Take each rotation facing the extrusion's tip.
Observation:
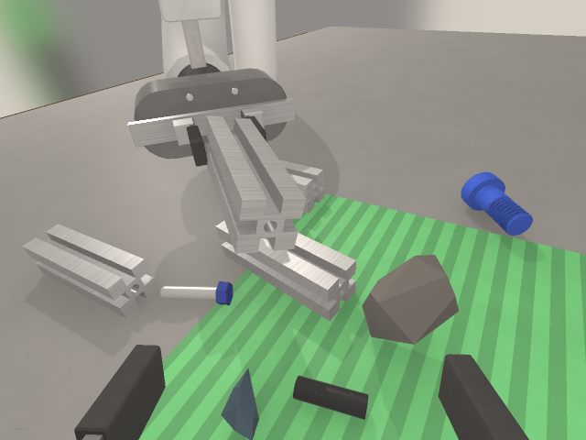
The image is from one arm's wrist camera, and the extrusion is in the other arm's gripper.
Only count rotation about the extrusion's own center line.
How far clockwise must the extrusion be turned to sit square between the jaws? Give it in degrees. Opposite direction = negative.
-13
